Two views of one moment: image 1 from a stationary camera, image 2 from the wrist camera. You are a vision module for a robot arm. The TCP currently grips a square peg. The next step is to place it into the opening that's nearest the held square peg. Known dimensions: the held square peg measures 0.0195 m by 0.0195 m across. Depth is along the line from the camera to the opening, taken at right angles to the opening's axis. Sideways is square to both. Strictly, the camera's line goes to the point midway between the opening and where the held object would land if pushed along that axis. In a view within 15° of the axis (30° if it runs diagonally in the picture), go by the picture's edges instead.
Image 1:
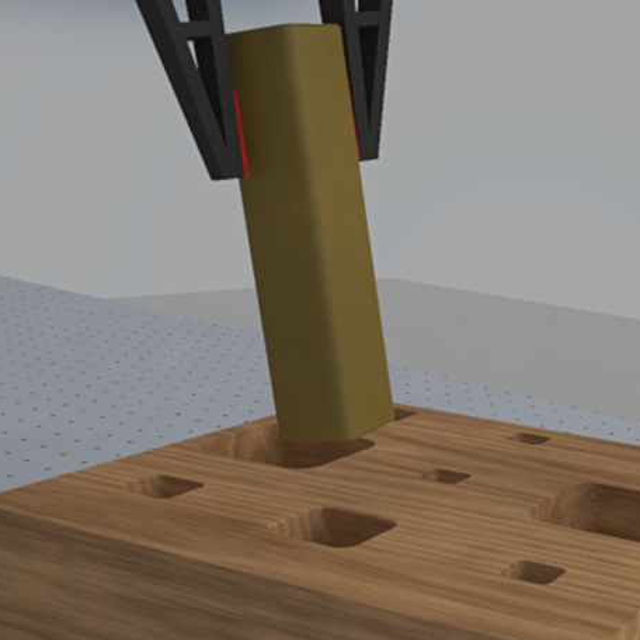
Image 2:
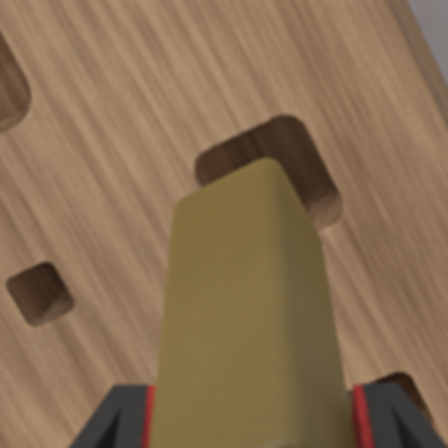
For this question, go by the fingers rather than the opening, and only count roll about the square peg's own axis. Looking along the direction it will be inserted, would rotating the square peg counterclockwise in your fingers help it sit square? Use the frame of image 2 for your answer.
No
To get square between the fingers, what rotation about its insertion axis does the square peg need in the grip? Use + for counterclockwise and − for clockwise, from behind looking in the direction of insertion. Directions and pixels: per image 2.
-28°
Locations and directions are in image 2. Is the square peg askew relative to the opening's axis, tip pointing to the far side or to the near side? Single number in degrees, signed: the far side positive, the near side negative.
-1
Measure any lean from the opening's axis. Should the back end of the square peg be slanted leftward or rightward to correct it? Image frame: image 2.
It should be slanted leftward.
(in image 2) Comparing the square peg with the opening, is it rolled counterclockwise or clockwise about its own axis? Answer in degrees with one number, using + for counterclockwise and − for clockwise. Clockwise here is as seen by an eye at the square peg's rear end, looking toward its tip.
0
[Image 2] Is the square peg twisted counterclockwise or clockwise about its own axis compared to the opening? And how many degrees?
0°
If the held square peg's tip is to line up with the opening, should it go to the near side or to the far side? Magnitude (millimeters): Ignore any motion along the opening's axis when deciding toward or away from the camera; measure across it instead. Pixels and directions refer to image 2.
0.6 mm to the near side
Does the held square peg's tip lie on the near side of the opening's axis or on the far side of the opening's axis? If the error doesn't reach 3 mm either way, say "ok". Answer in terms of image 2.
ok
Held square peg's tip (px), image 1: (338, 430)
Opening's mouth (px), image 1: (332, 525)
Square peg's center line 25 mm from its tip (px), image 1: (321, 317)
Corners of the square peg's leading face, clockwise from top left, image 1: (279, 441), (328, 418), (395, 418), (349, 443)
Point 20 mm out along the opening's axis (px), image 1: (335, 437)
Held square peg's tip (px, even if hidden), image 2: (247, 226)
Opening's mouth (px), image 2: (268, 188)
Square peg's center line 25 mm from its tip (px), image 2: (250, 292)
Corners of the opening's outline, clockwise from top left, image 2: (186, 160), (296, 107), (351, 217), (242, 266)
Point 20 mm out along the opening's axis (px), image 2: (253, 222)
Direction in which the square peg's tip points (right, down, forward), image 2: [0.00, -0.41, 0.91]
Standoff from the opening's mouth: 21.6 mm
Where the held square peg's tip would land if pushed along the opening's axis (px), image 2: (264, 190)
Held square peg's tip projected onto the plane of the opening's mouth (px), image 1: (335, 524)
